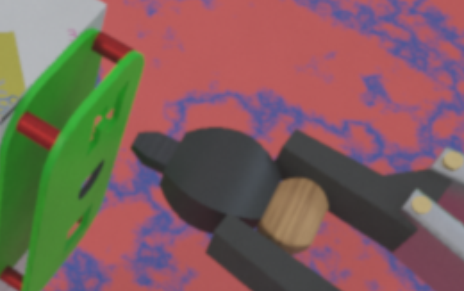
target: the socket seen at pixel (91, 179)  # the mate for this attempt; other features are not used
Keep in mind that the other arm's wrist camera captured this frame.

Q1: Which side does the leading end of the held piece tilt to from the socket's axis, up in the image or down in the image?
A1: Down
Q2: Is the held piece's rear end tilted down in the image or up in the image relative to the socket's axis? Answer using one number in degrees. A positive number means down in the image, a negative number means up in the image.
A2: -5
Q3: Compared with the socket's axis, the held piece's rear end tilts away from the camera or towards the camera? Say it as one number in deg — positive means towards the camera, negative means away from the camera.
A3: -4
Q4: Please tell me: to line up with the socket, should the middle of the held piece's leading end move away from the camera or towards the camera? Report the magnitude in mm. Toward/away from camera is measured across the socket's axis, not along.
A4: Hard to tell from this view: somewhere between 18.0 mm towards and 8.0 mm towards. A closer look or another angle would help.
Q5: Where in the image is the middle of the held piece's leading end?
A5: [134, 140]
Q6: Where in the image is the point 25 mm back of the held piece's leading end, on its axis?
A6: [218, 181]
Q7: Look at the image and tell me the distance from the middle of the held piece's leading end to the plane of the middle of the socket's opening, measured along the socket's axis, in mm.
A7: 2.6
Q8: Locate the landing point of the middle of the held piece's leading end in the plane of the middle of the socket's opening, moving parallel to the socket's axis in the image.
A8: [126, 135]
